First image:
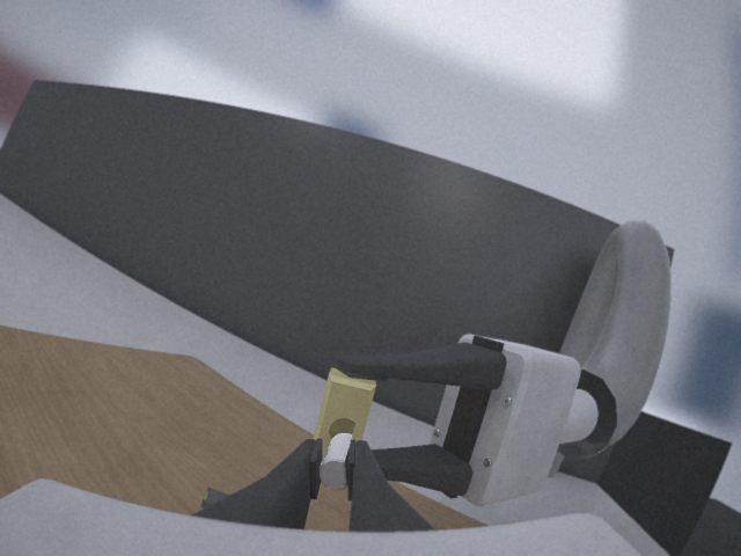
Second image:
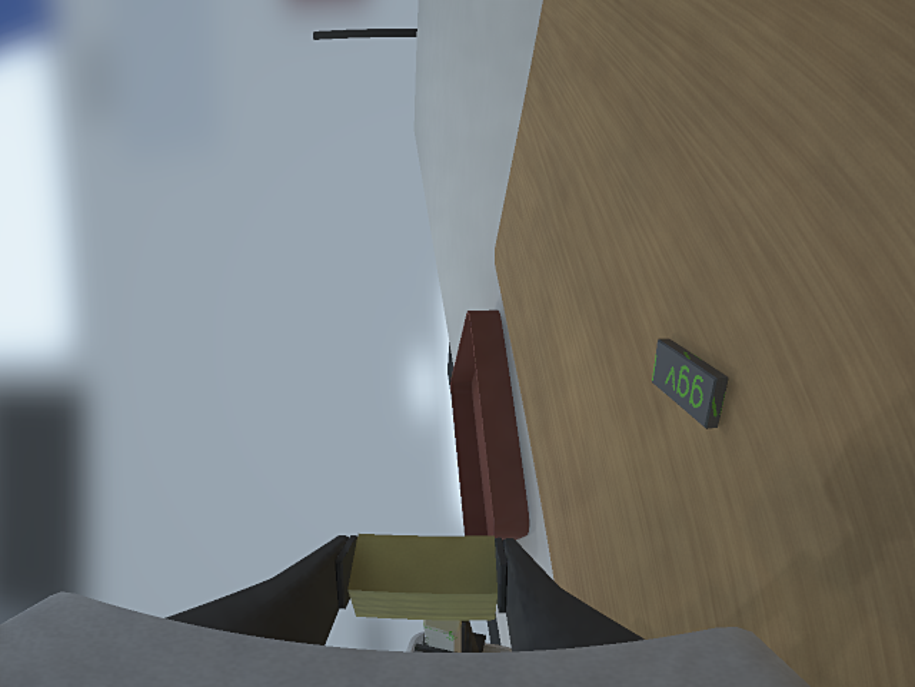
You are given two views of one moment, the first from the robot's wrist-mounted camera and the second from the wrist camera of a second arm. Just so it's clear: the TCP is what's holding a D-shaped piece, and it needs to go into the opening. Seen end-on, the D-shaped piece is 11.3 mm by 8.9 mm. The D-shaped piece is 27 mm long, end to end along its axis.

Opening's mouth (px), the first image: (344, 432)
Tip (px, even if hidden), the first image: (345, 446)
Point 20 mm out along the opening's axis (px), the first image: (341, 451)
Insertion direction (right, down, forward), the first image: [-0.01, 0.04, 1.00]
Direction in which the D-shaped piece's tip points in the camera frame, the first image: [0.06, 0.06, 1.00]
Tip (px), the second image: (442, 621)
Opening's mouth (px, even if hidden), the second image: (435, 600)
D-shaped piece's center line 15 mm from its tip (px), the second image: (443, 640)
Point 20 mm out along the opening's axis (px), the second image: (437, 632)
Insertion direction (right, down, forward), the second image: [0.00, -0.87, -0.49]
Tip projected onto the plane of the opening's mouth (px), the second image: (441, 604)
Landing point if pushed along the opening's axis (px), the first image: (346, 436)

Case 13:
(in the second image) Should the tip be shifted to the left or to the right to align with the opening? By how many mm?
1.6 mm left

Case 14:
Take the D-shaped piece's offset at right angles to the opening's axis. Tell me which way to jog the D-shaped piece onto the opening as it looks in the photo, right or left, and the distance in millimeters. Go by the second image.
Left, 1.6 millimeters

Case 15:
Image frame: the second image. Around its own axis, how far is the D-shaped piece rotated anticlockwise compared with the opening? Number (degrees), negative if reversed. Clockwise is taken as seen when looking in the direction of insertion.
18.4

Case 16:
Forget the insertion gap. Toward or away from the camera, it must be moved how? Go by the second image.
Away from the camera

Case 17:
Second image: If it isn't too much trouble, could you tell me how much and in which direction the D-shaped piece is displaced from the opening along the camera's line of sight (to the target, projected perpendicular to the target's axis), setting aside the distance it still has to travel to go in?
1.4 mm toward the camera
